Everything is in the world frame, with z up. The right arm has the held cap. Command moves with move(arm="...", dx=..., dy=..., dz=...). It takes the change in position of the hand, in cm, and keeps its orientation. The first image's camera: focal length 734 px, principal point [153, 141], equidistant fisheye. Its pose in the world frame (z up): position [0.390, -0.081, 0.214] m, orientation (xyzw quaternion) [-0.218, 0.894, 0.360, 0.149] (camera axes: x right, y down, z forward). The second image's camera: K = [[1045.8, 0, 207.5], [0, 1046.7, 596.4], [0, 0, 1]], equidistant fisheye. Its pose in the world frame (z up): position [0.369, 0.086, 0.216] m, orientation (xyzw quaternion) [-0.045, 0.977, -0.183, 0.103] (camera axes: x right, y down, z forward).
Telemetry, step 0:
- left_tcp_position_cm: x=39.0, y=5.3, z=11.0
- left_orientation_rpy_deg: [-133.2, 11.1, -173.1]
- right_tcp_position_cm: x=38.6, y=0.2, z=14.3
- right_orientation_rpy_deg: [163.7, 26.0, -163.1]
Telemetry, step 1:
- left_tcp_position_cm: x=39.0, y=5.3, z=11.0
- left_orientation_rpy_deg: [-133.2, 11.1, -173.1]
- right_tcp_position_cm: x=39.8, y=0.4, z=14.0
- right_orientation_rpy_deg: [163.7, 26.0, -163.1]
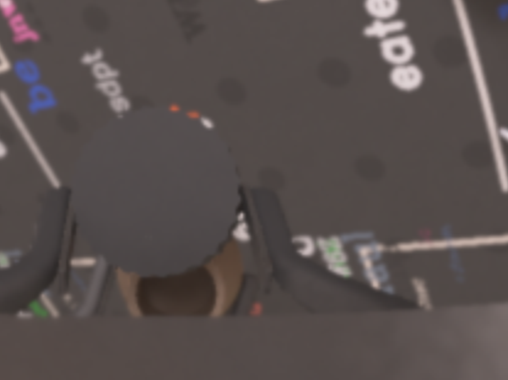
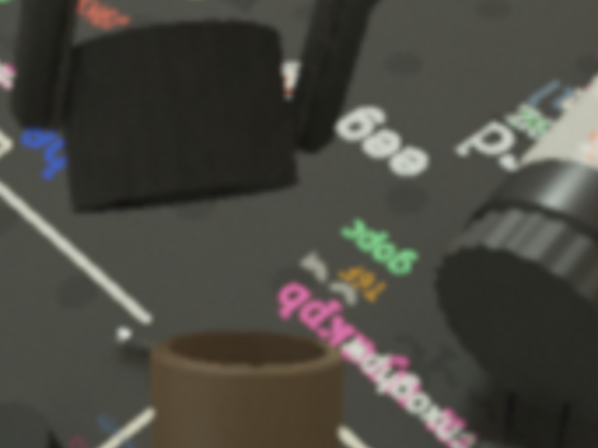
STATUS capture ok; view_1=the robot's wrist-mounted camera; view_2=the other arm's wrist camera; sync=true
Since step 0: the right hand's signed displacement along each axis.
x=1.2, y=0.2, z=-0.3
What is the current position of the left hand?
x=39.0, y=5.3, z=11.0
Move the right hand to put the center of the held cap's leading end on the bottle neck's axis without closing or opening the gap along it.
move(arm="right", dx=-1.0, dy=1.2, dz=1.0)
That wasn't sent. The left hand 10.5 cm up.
move(arm="left", dx=0.0, dy=0.0, dz=10.5)
